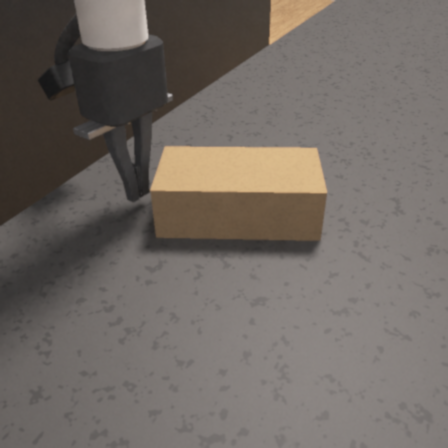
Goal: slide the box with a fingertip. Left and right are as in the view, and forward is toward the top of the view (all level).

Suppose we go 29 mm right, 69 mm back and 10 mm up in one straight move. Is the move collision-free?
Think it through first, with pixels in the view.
Path of the gripper's tip: (138, 195) to (158, 228)
Height above the table: 14 mm to 24 mm
After 28 mm, a finger hits the box at (157, 169).
Answer: No.
